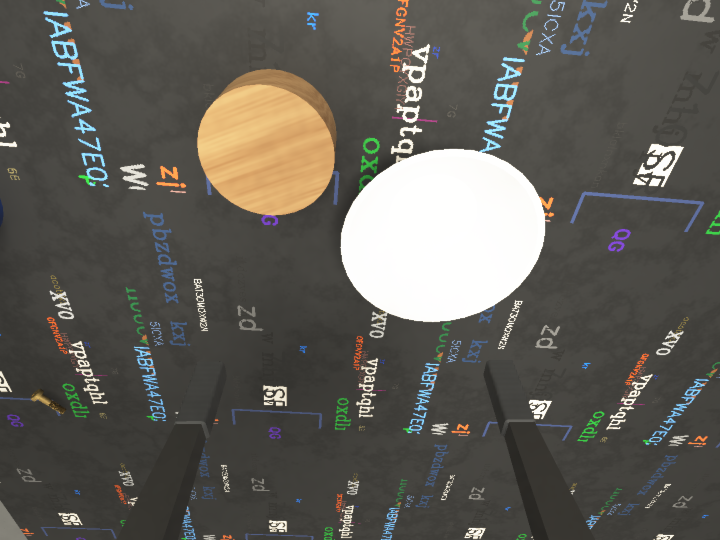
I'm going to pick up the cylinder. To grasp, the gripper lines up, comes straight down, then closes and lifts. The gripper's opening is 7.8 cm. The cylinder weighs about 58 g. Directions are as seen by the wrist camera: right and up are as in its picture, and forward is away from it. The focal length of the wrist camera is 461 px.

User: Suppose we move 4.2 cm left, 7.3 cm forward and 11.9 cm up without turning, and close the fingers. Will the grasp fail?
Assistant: Yes.

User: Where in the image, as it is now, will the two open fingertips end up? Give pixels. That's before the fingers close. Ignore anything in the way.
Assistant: (180, 75) and (350, 75)

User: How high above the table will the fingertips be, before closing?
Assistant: 1.5 cm

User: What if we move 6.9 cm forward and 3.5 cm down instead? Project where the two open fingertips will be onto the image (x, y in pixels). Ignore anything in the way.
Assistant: (270, 414) and (443, 413)

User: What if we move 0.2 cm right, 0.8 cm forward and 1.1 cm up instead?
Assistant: (239, 329) and (484, 329)

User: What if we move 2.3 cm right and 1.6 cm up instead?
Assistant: (301, 315) and (559, 315)
